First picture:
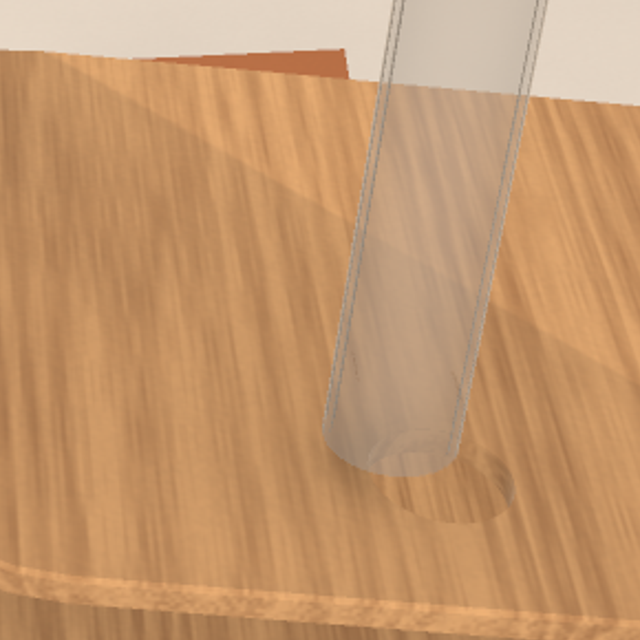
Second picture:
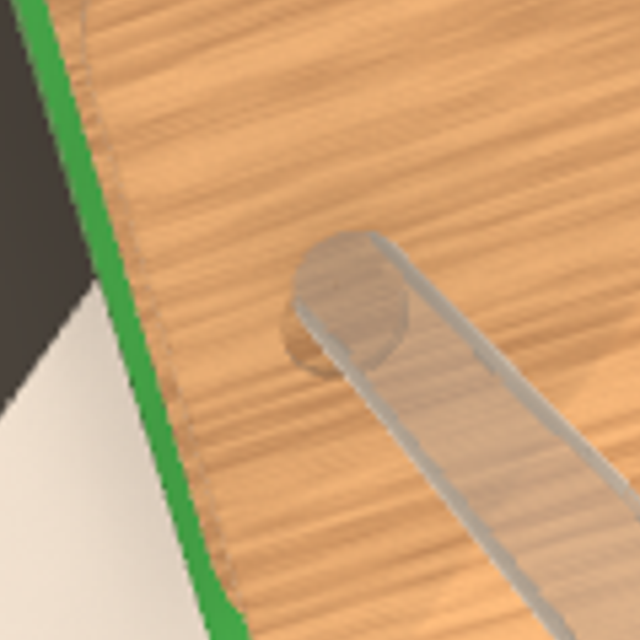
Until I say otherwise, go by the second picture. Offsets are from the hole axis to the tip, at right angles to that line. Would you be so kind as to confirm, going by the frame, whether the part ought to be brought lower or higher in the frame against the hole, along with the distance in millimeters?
Lower, 4.7 mm
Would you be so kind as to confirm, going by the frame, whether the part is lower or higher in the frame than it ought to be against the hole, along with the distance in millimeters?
Higher, 4.7 mm
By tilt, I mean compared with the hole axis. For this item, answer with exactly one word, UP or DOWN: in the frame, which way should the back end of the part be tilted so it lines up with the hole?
DOWN
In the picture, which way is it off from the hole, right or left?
left
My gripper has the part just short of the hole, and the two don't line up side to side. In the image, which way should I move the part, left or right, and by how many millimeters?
Right, 0.6 mm
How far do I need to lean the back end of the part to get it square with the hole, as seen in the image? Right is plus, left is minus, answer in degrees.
-2°
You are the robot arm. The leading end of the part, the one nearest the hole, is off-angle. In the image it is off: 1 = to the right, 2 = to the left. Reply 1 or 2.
2
